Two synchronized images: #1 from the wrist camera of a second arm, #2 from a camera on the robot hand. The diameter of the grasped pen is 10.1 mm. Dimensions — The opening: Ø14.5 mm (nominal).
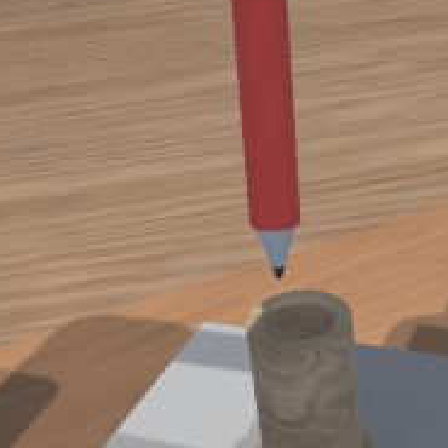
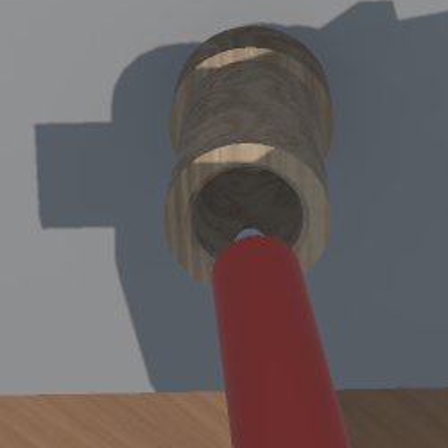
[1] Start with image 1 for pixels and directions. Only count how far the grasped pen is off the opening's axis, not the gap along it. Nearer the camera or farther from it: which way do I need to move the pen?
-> Nearer the camera.
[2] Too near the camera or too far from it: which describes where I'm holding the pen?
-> Too far from it.
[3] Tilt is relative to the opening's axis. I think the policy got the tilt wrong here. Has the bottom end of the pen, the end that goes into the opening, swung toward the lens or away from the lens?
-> toward
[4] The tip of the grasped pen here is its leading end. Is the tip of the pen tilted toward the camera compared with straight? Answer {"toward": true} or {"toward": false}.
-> {"toward": true}
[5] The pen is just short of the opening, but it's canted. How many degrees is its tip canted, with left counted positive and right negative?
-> +2°
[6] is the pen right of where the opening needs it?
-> no
